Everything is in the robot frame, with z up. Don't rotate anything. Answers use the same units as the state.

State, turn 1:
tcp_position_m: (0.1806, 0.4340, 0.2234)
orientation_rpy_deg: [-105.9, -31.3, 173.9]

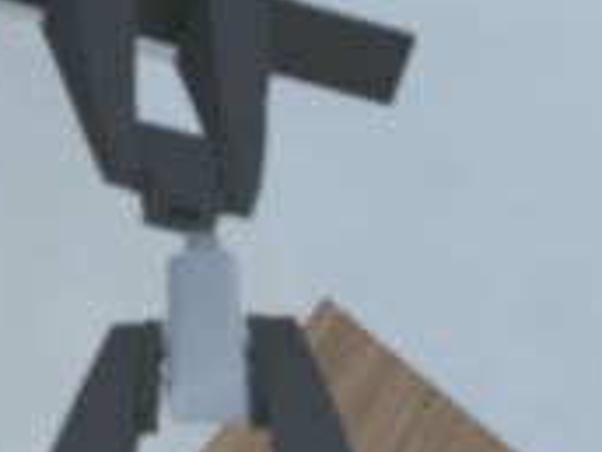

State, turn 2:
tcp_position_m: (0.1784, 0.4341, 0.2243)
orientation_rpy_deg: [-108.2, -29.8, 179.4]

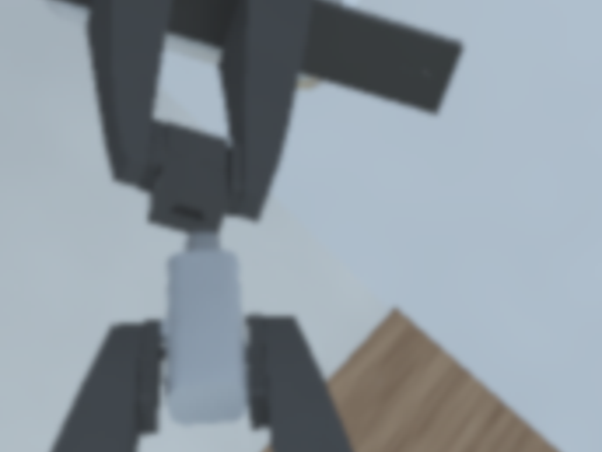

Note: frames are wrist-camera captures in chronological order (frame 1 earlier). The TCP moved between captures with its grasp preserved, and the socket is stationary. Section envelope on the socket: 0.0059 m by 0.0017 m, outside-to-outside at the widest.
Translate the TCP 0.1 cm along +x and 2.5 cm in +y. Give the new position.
(0.1794, 0.4591, 0.2243)
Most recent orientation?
[-108.2, -29.8, 179.4]
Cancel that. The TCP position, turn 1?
(0.1806, 0.4340, 0.2234)
